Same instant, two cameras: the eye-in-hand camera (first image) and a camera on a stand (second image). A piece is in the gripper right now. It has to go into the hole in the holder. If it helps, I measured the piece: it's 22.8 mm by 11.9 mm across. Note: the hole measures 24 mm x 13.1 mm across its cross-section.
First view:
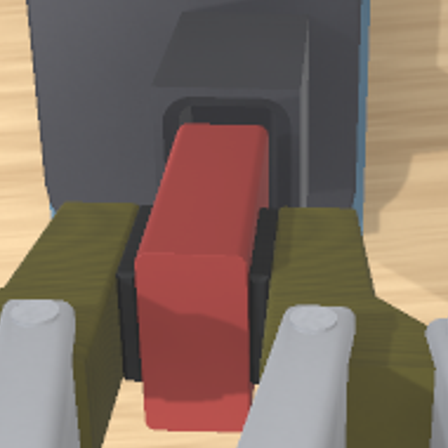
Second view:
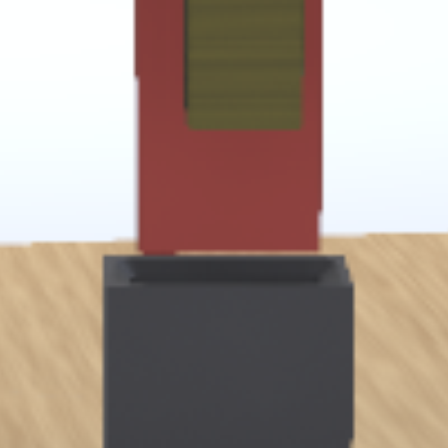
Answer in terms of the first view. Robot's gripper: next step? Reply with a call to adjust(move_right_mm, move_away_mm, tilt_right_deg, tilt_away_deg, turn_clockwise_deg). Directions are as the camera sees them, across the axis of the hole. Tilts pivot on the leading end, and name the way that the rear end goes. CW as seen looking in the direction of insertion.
adjust(0.2, 0.1, 0, 0, 0)
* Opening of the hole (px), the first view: (228, 193)
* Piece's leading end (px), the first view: (224, 203)
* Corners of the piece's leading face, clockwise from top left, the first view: (177, 123), (268, 125), (269, 278), (184, 276)
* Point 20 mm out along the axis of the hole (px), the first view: (213, 262)
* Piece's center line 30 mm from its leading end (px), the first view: (200, 317)
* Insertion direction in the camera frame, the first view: [0.01, -0.48, 0.88]
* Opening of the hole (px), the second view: (226, 270)
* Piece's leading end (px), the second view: (228, 244)
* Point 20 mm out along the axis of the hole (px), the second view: (227, 114)
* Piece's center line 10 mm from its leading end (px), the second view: (228, 166)
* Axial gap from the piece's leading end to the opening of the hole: 3.3 mm
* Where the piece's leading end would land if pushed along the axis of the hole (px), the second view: (228, 270)
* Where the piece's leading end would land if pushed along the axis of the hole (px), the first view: (227, 192)
